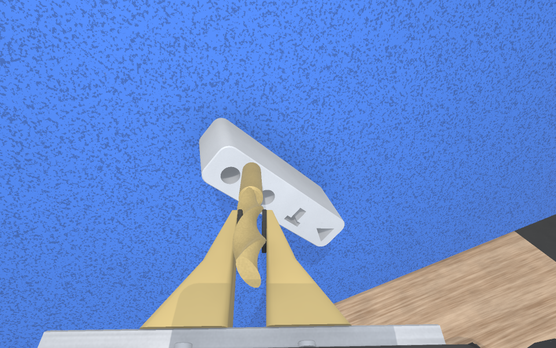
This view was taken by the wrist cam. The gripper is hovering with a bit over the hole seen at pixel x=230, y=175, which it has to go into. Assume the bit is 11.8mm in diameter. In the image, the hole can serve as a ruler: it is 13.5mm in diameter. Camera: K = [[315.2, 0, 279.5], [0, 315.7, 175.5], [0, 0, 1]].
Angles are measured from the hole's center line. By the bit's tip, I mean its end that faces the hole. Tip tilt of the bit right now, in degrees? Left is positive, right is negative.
-7°

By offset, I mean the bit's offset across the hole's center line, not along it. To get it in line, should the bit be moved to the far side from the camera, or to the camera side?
To the far side from the camera, 8.1 mm.

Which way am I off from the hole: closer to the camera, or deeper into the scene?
Closer to the camera.

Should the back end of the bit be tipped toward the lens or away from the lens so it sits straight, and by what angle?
Away from the lens, 16°

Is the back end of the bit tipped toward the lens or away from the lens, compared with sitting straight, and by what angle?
Toward the lens, 16°

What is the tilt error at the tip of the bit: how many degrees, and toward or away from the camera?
16° away from the camera

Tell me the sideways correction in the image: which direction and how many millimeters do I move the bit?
Left, 14.1 mm

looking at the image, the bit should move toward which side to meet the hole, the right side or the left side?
the left side
